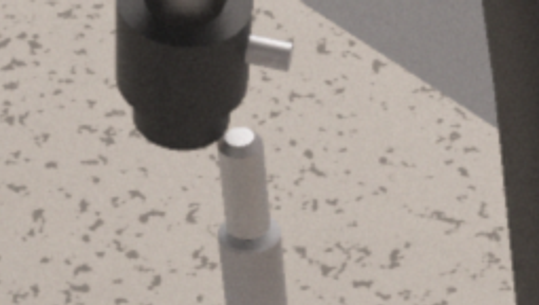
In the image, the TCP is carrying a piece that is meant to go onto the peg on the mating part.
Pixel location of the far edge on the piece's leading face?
[178, 79]

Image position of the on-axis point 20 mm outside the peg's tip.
[231, 61]

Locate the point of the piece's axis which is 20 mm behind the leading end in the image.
[183, 49]

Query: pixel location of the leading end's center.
[181, 115]

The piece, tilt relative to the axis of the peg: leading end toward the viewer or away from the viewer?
away

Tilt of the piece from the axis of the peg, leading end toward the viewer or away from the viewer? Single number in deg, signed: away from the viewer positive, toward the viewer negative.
9

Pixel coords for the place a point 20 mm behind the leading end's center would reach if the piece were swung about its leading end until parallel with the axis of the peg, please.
[171, 40]

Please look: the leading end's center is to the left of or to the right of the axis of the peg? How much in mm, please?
12.2 mm left

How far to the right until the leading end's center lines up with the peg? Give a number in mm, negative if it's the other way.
12.2

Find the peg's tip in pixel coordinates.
[239, 136]

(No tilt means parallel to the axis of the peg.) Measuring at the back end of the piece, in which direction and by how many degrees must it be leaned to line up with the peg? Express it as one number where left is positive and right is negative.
+6°

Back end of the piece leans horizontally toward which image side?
Right

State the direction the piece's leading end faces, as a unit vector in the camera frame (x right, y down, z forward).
[-0.14, 0.54, 0.83]

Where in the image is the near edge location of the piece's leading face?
[184, 152]

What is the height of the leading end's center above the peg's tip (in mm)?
2.1

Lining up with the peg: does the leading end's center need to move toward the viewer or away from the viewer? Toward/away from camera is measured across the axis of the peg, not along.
toward
